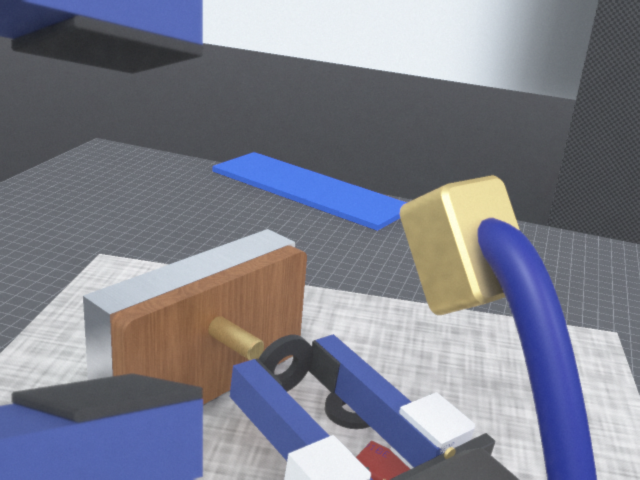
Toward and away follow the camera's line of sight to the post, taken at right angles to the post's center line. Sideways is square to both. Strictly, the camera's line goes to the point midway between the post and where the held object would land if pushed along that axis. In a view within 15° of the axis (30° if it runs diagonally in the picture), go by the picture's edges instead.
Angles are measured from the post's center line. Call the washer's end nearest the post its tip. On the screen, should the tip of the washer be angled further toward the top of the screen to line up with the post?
No

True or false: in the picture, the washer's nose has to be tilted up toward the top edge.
False

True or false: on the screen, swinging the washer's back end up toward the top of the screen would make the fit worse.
False

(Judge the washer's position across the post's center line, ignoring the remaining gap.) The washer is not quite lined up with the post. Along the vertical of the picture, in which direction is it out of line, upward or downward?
Upward

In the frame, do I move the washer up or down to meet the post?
down

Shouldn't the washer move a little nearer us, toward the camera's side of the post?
Yes

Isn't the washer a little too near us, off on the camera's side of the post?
No

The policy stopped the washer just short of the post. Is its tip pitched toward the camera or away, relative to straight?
Its tip is pitched away from the camera.
